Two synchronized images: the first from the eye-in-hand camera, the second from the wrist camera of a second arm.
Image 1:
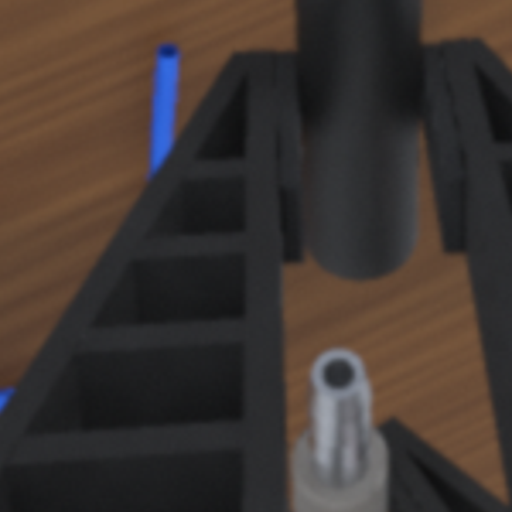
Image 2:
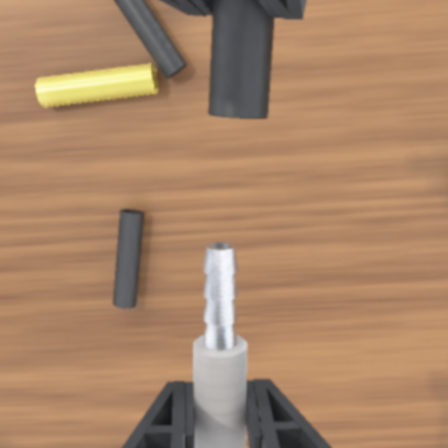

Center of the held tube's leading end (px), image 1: (361, 234)
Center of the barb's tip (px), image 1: (338, 373)
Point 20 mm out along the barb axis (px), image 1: (336, 286)
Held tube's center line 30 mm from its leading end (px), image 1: (359, 38)
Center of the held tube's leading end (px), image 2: (238, 116)
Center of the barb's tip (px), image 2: (220, 245)
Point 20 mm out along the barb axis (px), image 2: (220, 150)
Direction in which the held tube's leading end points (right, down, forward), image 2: [-0.06, 0.96, 0.28]
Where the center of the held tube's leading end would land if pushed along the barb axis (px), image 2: (236, 244)
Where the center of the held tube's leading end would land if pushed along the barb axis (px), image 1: (360, 354)
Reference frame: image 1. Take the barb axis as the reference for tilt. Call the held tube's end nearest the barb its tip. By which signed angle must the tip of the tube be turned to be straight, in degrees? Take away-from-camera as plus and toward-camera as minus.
+6°
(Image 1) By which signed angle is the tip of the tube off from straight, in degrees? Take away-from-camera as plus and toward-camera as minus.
-6°
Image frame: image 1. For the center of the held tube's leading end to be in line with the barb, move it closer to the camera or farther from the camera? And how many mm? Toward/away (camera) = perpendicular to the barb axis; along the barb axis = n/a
Closer, 2.3 mm
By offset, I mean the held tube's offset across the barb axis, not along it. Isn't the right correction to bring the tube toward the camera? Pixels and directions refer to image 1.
Yes
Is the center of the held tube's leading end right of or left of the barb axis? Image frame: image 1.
Right
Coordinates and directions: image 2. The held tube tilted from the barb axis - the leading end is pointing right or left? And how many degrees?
Left, 3°
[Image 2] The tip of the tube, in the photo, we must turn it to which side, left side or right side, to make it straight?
right
